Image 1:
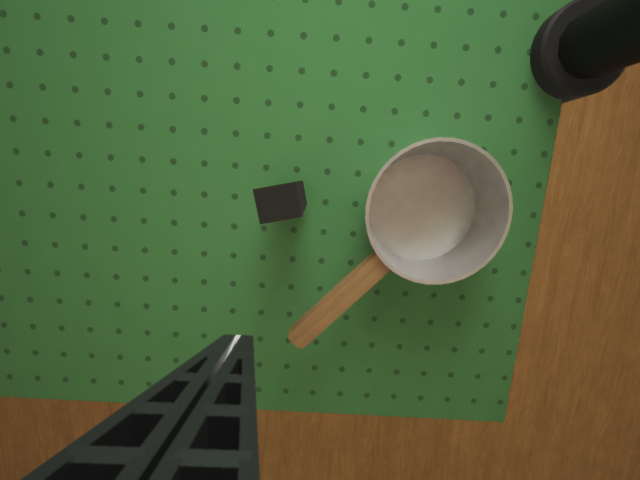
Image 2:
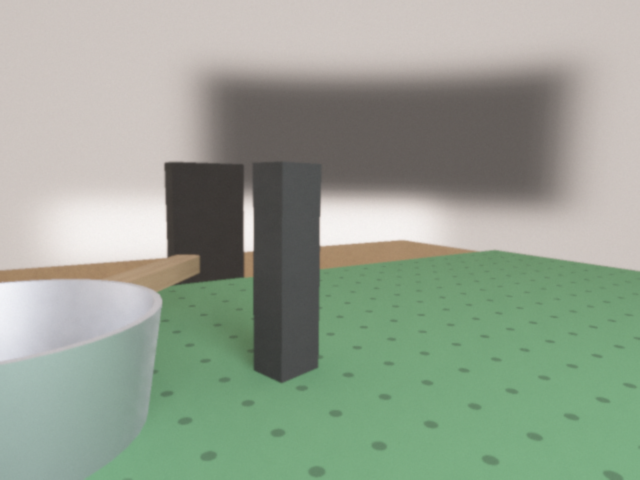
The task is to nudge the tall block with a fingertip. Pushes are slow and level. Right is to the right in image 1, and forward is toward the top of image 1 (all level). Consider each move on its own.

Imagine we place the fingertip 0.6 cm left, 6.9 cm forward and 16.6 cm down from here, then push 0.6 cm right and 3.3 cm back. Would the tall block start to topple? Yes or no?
Yes

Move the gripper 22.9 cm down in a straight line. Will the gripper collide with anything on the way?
No.
